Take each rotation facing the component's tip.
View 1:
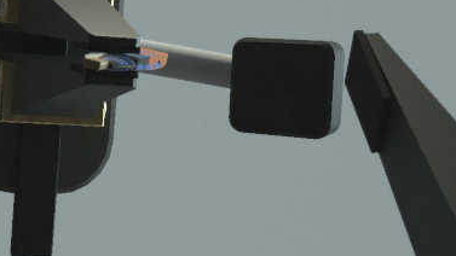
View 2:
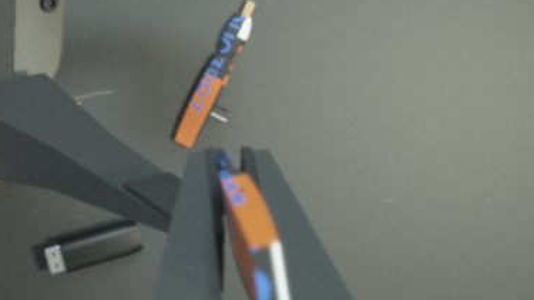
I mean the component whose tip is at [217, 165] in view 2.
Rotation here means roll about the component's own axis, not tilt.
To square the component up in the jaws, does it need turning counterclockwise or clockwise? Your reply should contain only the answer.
Counterclockwise
